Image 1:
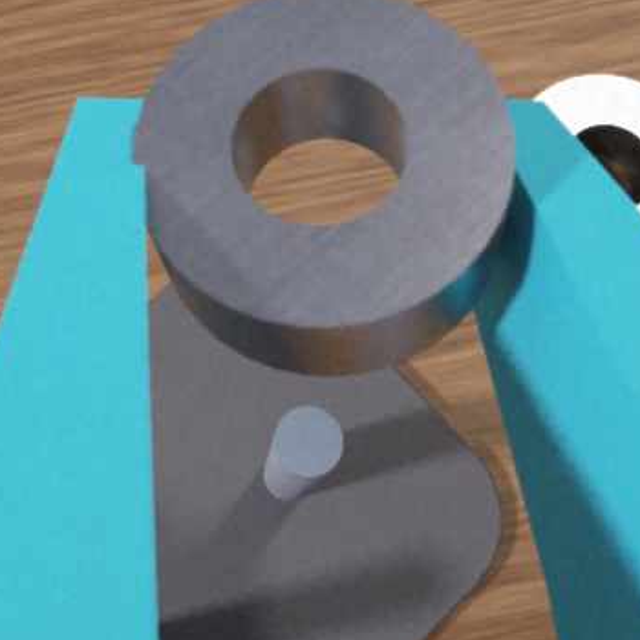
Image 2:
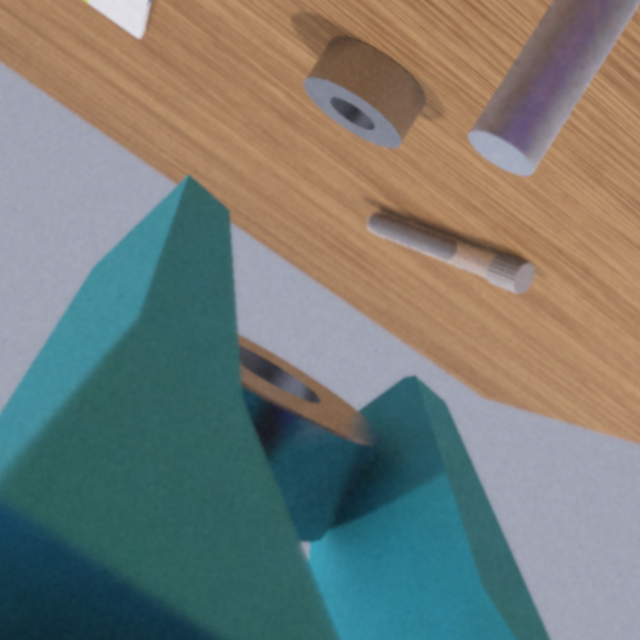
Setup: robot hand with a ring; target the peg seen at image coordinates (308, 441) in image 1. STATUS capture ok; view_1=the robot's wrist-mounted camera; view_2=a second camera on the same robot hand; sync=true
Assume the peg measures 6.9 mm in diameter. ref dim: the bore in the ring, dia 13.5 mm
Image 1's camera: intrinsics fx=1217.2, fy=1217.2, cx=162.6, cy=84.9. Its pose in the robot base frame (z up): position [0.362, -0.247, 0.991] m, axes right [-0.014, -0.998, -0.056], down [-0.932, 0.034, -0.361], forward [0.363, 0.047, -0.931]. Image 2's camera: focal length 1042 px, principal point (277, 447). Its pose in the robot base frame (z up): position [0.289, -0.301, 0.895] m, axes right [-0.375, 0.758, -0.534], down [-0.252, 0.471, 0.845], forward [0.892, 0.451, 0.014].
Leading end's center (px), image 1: (326, 209)
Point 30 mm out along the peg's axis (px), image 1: (329, 407)
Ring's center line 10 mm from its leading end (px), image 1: (320, 156)
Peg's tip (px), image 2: (500, 153)
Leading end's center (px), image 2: (266, 369)
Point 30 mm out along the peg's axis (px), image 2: (326, 428)
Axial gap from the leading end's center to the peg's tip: 28 mm
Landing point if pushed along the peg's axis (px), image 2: (406, 148)
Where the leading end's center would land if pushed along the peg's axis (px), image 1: (308, 278)

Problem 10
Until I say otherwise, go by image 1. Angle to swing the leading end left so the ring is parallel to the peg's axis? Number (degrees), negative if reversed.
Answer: 6.2

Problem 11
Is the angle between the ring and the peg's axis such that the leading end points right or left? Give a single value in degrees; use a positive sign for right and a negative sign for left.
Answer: 6.2

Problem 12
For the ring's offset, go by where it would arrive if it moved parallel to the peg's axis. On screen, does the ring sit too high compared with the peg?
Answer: Yes

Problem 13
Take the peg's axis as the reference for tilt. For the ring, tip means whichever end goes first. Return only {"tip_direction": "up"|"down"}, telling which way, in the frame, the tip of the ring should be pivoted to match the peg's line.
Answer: {"tip_direction": "up"}
